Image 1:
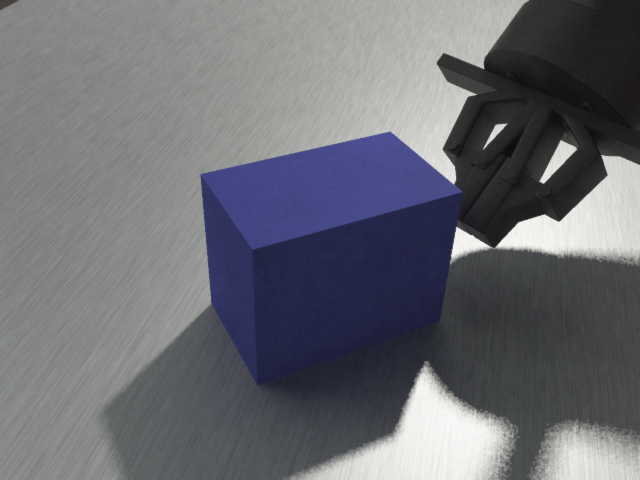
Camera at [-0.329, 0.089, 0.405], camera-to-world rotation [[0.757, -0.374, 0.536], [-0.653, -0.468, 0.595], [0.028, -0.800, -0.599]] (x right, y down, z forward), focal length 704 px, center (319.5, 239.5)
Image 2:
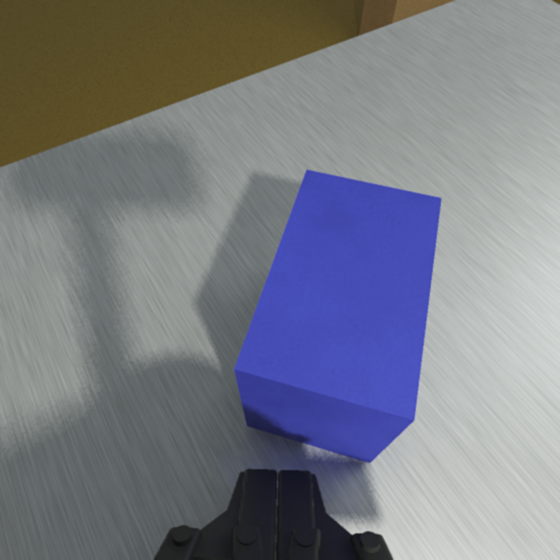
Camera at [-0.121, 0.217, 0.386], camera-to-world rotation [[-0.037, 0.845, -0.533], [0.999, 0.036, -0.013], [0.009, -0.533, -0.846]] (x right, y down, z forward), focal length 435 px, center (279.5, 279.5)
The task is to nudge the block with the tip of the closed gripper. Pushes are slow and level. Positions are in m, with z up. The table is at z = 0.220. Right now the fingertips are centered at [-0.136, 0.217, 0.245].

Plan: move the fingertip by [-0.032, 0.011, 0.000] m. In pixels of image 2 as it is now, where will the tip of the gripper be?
[313, 388]

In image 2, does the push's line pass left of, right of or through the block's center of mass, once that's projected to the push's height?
Through it

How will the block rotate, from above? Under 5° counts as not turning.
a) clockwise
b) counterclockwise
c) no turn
c
